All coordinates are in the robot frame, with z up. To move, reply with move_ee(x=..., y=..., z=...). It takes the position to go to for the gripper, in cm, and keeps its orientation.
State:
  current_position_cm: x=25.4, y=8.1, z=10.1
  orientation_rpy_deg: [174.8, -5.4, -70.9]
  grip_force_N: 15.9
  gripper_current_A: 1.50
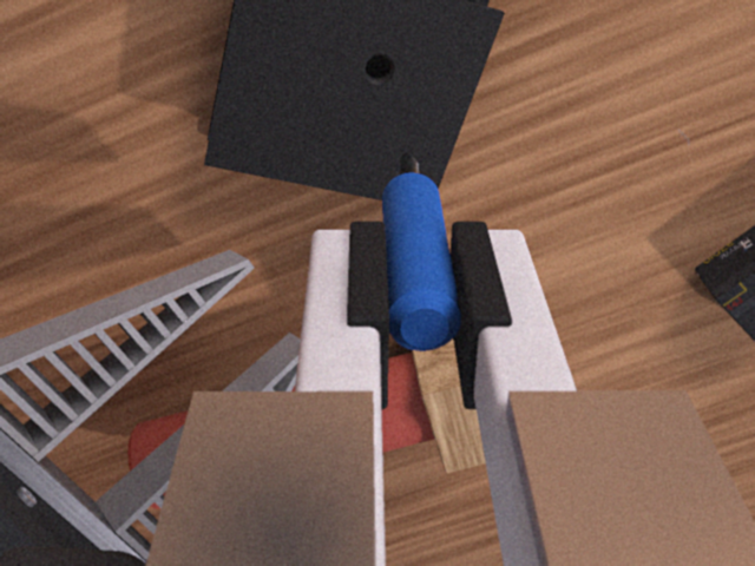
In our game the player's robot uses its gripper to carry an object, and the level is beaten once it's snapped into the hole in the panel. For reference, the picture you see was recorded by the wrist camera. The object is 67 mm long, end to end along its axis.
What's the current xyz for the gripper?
x=25.4, y=8.1, z=10.1
